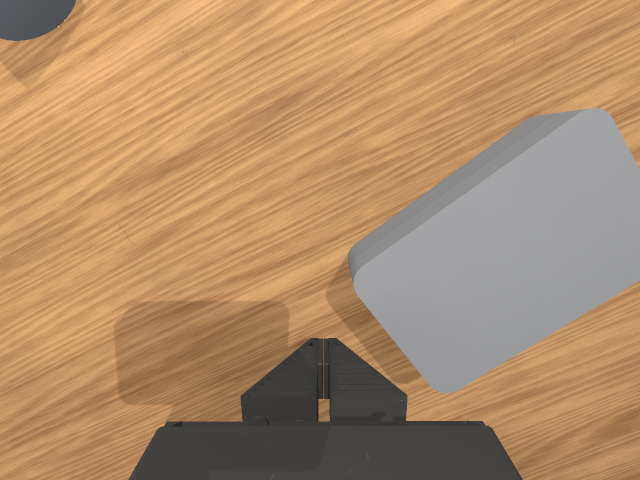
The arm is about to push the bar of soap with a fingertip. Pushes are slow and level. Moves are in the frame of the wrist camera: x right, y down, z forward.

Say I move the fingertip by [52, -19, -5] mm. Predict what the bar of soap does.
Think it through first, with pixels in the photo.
The push goes from [323, 354] to [453, 312].
In the photo, it goes mostly right.
The center of mass is at [492, 254]. Projected to the push's height, it's at [485, 249].
The push's line passes below the center of mass.
Pushing right, below the center of mass, turns it counterclockwise.
Answer: It slides, and turns counterclockwise by about 15° (seen from above).

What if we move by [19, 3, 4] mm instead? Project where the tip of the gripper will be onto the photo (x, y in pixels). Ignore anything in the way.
[366, 358]
